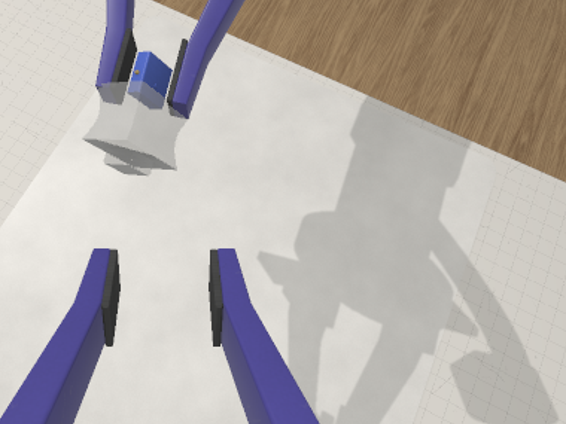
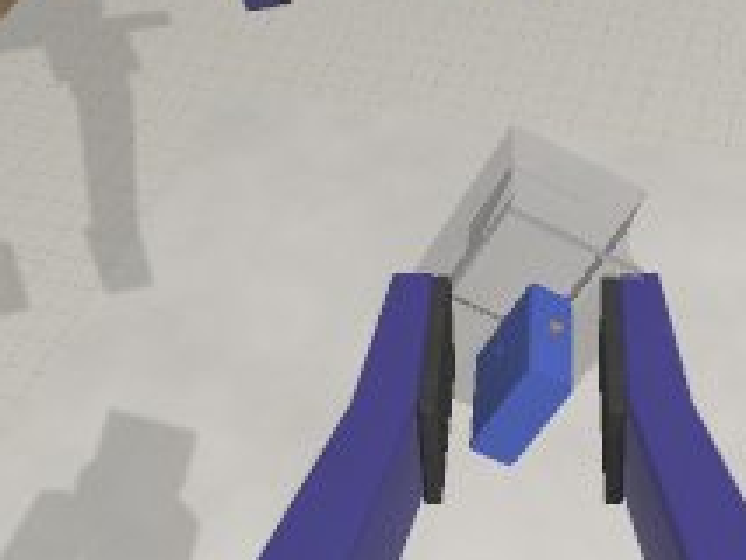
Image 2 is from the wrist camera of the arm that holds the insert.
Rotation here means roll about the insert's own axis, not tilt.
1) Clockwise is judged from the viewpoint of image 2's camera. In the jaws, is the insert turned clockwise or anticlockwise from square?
clockwise

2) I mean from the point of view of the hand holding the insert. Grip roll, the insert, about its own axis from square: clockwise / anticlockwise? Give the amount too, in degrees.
31 degrees clockwise

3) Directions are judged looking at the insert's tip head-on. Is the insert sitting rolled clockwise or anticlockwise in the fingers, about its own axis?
anticlockwise
